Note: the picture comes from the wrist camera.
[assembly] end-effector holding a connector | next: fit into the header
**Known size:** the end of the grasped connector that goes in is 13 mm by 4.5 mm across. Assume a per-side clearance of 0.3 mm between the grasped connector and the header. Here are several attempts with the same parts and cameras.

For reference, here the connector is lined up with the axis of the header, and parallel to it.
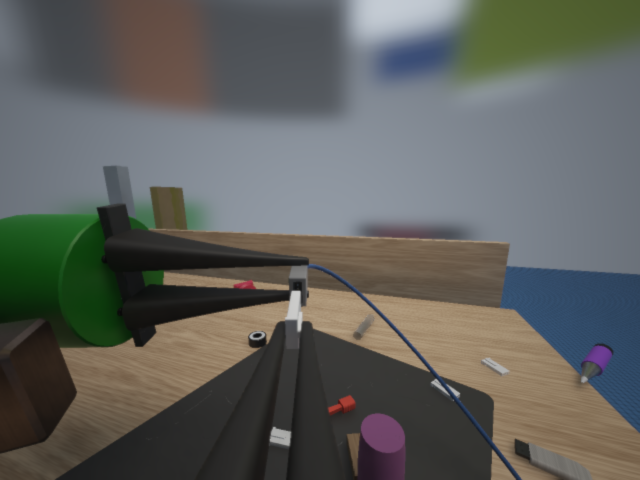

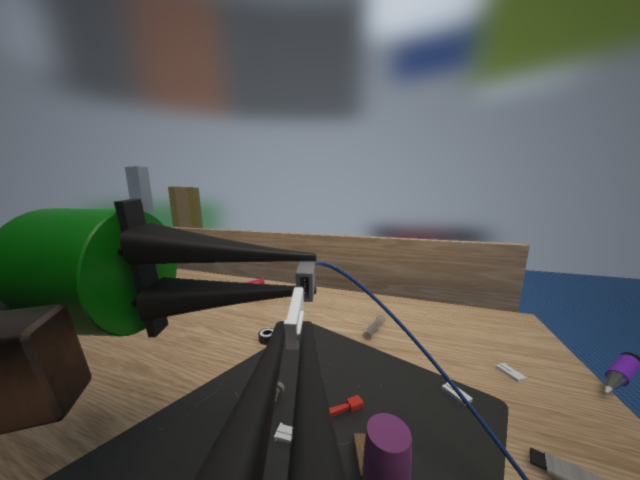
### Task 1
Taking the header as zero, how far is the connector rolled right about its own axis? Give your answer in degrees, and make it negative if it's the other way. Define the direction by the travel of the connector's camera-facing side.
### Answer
0
